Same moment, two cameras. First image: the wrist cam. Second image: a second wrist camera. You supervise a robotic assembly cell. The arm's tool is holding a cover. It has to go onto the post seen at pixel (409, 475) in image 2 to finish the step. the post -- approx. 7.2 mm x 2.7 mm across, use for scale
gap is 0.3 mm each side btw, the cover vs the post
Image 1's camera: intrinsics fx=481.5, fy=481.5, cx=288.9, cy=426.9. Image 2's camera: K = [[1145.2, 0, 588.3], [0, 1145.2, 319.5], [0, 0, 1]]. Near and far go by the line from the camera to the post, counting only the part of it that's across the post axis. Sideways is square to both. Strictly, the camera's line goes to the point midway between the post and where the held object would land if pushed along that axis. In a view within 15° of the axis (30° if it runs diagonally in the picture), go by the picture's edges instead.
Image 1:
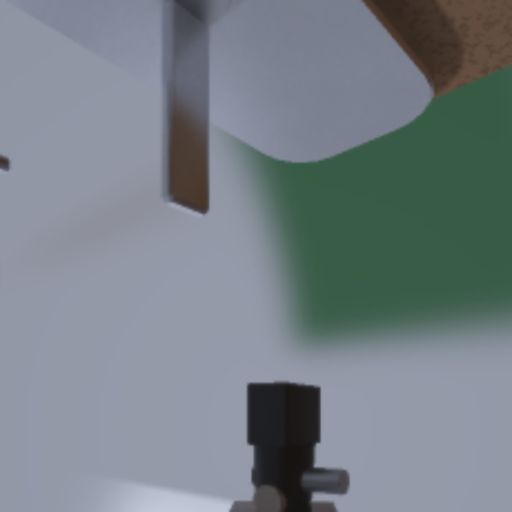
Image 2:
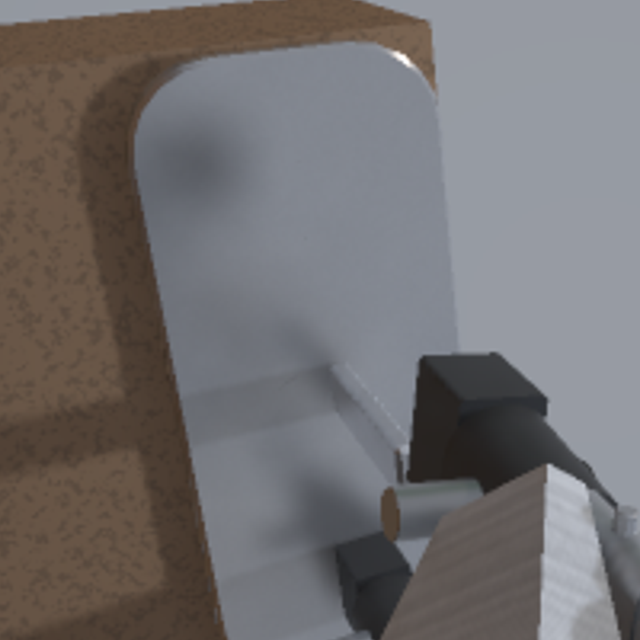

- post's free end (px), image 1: [185, 209]
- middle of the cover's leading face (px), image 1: [285, 384]
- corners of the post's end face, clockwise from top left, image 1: [165, 204], [171, 201], [204, 215], [199, 217]
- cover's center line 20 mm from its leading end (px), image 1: [284, 500]
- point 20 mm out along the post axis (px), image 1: [185, 349]
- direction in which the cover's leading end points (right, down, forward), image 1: [0.01, -1.00, -0.02]
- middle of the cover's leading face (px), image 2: [452, 417]
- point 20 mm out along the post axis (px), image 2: [477, 561]
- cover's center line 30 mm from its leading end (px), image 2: [611, 594]
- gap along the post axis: 24 mm
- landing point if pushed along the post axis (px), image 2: [368, 328]
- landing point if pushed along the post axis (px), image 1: [286, 241]
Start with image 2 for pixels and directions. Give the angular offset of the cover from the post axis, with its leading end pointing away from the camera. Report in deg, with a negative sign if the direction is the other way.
0
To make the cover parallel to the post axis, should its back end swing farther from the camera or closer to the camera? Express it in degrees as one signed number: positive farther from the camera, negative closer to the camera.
0
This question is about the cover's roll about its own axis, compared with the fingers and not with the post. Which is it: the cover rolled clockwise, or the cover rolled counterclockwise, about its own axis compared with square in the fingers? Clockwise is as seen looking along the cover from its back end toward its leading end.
counterclockwise
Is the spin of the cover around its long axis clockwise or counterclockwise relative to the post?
clockwise
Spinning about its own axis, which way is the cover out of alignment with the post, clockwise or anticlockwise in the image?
It's out clockwise.
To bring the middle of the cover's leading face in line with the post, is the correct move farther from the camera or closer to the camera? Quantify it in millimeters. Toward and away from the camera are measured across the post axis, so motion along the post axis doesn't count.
farther, 18 mm
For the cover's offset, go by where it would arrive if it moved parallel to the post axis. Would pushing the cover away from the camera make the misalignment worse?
No
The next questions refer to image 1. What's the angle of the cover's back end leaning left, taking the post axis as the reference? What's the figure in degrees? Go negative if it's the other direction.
0
